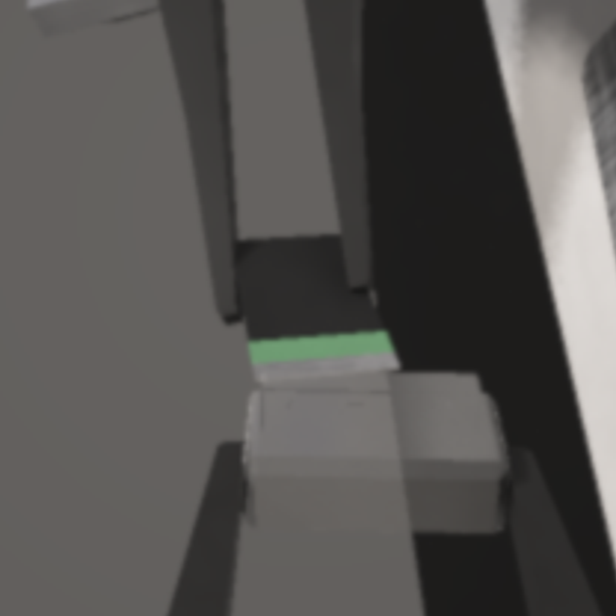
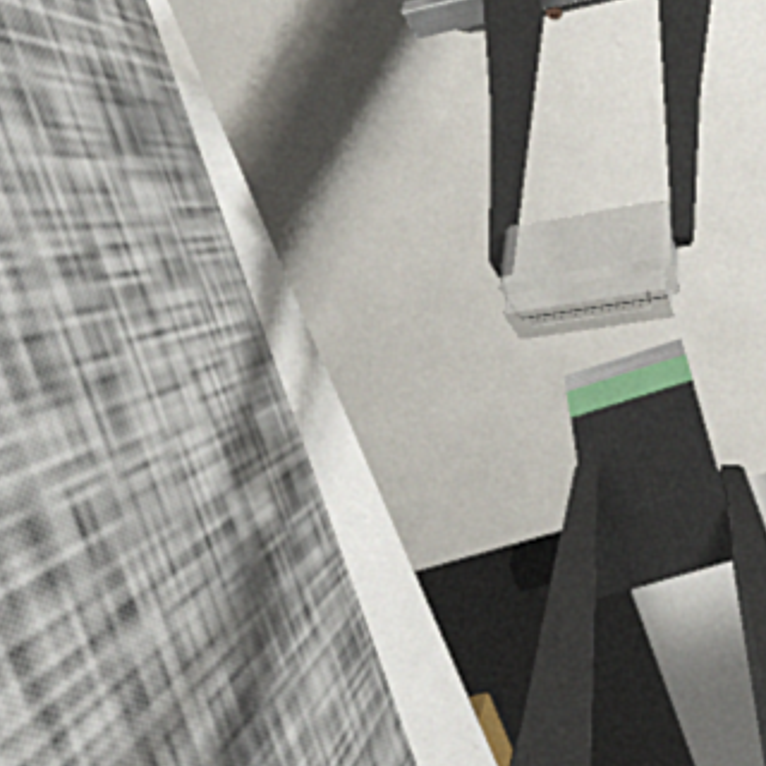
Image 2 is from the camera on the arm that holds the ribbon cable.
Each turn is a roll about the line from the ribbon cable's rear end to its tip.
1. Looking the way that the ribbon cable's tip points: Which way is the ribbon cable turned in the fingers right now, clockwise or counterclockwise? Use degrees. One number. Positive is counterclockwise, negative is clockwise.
17
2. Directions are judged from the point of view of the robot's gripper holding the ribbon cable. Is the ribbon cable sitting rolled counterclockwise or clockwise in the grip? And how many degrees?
17° counterclockwise
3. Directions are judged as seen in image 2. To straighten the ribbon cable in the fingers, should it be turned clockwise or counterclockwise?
Clockwise
